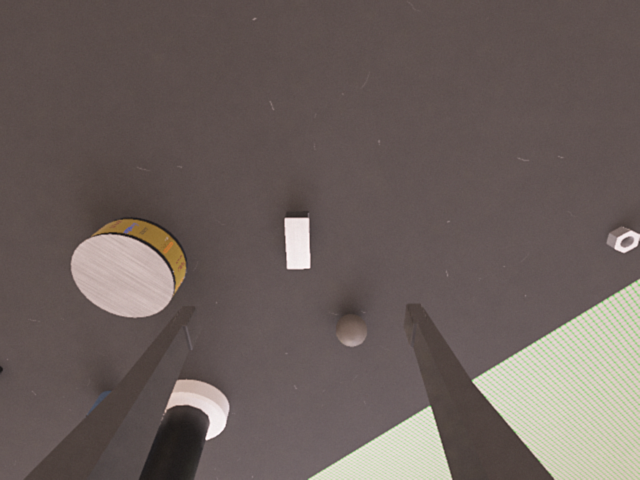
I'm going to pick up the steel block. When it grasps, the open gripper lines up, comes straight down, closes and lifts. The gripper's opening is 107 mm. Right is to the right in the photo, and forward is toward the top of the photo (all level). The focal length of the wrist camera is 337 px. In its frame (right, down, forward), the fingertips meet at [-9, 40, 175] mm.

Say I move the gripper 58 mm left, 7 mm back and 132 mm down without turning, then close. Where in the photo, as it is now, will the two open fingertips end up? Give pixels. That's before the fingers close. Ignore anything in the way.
[181, 224] and [302, 222]

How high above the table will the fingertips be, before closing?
8 mm

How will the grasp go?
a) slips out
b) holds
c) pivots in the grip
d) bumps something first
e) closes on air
d
